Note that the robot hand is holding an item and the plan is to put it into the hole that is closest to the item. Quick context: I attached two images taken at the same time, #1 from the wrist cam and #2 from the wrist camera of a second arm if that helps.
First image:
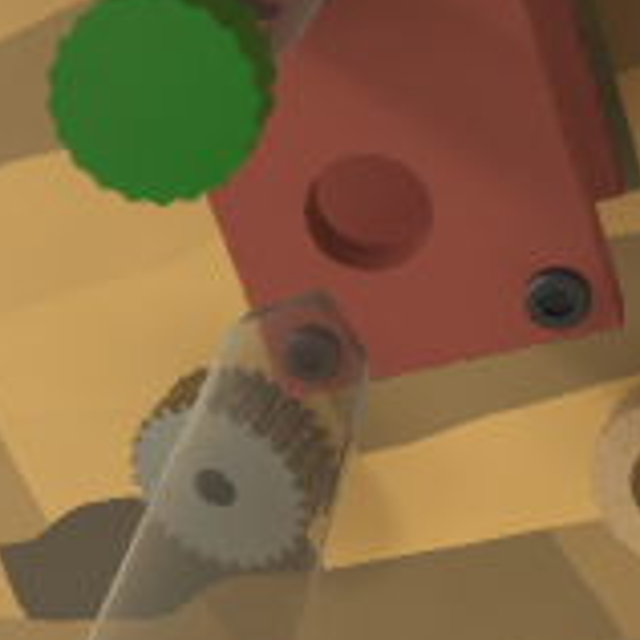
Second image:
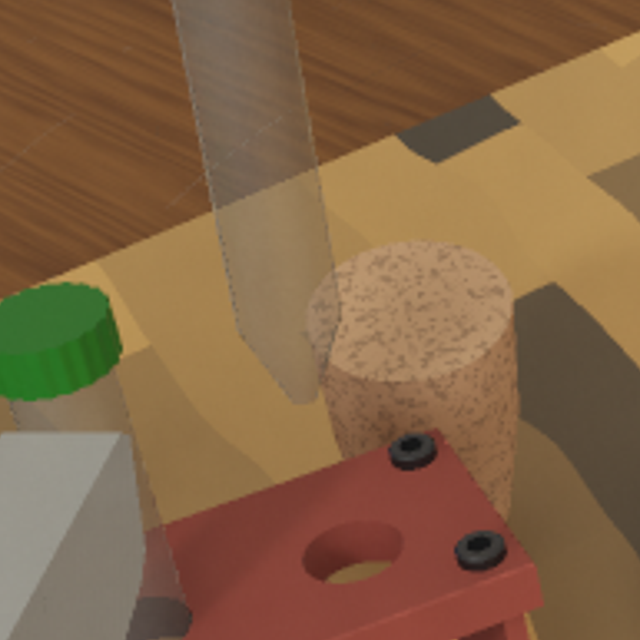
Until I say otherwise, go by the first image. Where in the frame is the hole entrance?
(367, 213)
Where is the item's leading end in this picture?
(317, 305)
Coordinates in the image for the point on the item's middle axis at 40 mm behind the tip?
(220, 573)
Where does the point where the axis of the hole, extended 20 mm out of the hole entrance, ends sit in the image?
(338, 291)
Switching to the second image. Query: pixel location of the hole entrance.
(352, 551)
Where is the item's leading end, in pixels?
(304, 398)
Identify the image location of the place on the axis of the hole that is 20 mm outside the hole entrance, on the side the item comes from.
(321, 428)
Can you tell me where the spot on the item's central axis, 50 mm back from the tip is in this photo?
(238, 41)
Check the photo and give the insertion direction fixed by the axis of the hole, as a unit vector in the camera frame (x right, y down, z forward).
[0.12, 0.85, 0.52]
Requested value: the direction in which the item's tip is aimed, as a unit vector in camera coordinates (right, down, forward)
[0.07, 0.85, 0.52]
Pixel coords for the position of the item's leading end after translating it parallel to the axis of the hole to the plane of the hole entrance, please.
(344, 557)
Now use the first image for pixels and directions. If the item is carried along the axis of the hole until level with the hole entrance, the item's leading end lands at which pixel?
(358, 203)
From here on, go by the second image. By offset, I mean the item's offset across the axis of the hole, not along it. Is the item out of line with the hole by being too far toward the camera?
Yes
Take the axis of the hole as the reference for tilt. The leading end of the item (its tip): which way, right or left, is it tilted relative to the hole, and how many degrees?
Left, 3°
